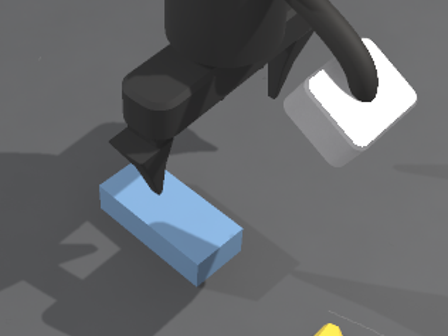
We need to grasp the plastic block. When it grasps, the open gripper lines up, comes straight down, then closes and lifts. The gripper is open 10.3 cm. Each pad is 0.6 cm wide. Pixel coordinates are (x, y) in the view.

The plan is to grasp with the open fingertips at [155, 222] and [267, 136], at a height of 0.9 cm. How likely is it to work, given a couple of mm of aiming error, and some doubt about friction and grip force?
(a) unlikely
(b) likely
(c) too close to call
a
